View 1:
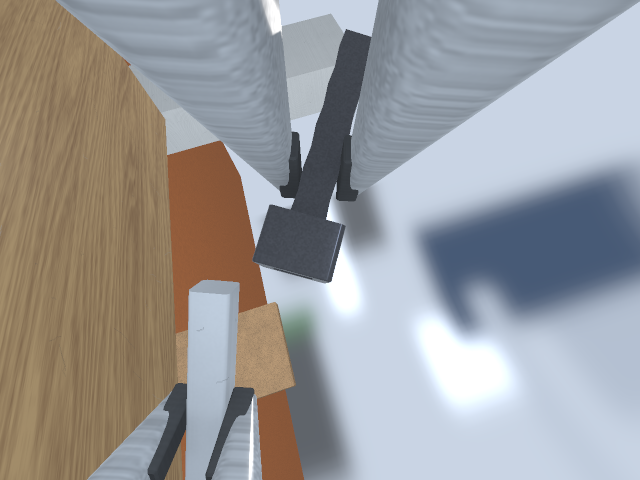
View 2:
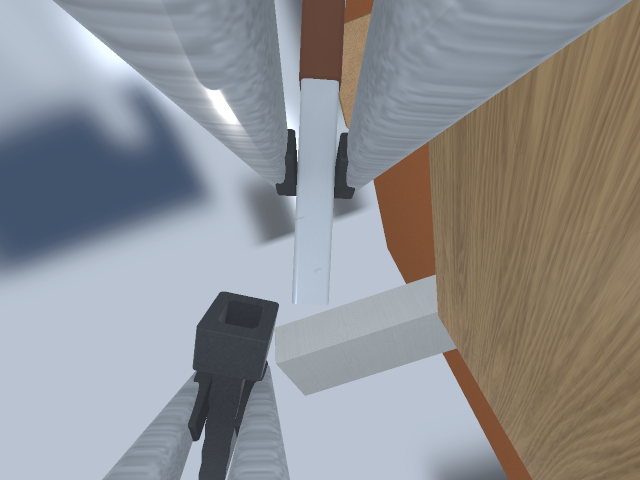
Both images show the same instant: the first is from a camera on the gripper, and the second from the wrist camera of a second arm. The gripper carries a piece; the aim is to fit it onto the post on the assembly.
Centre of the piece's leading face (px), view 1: (292, 273)
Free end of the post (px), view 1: (215, 286)
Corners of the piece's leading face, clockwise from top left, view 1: (250, 260), (331, 282), (325, 283), (262, 266)
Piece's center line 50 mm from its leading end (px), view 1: (339, 108)
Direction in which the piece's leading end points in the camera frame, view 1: [-0.26, 0.95, -0.17]
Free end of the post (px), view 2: (310, 299)
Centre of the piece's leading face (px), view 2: (242, 313)
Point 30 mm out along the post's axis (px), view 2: (305, 399)
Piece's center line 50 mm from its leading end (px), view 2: (223, 430)
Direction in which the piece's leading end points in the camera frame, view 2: [0.24, -0.91, -0.34]
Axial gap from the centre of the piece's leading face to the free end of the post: 4.9 mm
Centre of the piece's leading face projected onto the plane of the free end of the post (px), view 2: (242, 296)
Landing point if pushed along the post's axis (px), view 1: (291, 291)
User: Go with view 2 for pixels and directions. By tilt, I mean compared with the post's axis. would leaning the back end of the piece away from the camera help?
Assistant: no
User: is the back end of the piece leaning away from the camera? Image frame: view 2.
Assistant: yes
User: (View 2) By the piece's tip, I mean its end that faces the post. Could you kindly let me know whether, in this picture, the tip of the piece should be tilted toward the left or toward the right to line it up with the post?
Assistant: The tip should be tilted toward the left.
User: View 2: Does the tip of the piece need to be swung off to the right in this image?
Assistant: No.
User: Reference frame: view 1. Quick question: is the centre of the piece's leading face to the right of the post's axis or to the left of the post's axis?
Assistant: Right
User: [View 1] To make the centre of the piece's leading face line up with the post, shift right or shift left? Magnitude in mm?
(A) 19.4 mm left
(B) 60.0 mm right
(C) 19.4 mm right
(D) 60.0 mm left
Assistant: A
